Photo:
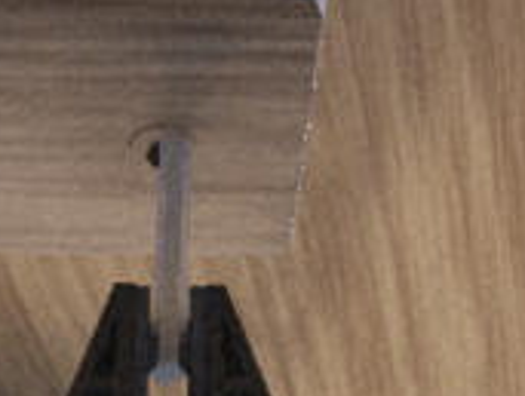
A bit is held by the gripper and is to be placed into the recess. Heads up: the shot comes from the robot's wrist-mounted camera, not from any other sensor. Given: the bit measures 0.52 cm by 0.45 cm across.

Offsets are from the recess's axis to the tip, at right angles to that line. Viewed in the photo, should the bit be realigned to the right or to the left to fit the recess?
Left

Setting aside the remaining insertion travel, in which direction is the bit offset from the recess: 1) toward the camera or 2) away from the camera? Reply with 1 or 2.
1

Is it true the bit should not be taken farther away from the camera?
No

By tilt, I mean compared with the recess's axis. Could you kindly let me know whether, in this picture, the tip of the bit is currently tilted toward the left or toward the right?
The tip is tilted toward the right.

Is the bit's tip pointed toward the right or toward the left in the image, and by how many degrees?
Toward the right, 4°

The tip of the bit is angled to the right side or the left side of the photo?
It is angled to the right side.
